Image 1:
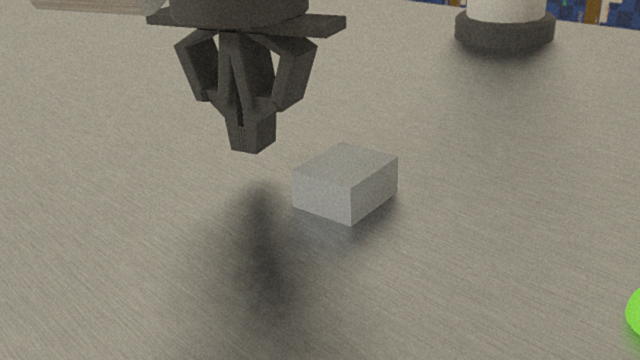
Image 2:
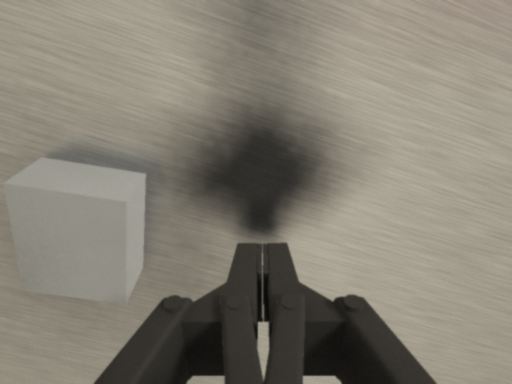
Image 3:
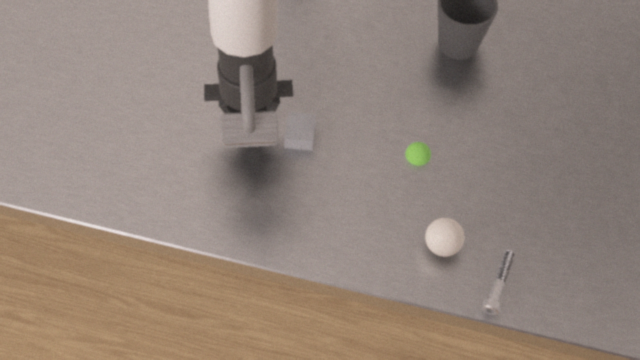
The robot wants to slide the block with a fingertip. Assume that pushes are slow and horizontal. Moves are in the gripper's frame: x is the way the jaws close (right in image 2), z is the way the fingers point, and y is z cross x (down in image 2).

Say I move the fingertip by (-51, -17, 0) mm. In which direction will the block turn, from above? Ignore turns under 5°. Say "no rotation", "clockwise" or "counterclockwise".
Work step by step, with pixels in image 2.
The push goes from (262, 267) to (96, 225).
In image 2, it goes mostly left.
The center of mass is at (84, 231). Projected to the push's height, it's at (77, 240).
The push's line passes above the center of mass.
Pushing left, above the center of mass, turns it counterclockwise.
Answer: counterclockwise

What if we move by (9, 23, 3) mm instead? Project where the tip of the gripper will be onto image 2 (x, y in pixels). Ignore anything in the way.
(288, 311)
